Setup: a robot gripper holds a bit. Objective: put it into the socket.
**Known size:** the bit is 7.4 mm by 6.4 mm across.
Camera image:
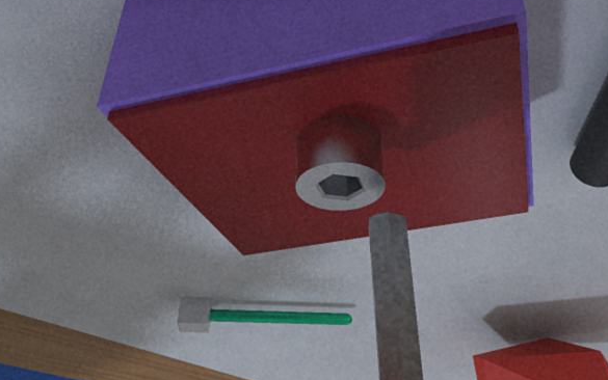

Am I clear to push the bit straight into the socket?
Not yet. Turn the bit 15° counterclockwise, as seen from its tail end. Shift the bit 7.9 mm left and 4.6 mm closer to the camera. Then guide it straight in.
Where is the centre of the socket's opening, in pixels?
x=340, y=187
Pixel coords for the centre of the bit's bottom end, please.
x=386, y=219
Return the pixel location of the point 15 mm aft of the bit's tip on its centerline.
x=393, y=300
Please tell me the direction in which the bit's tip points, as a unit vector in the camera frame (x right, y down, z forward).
[-0.05, -0.85, 0.52]
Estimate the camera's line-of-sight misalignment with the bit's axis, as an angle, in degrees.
63
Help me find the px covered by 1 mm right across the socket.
5.7
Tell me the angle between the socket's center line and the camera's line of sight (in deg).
58
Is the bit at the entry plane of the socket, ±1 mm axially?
No
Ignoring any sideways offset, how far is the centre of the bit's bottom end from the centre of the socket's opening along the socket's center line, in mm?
4.2 mm
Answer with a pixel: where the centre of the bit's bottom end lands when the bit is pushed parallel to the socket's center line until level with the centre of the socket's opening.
x=385, y=199
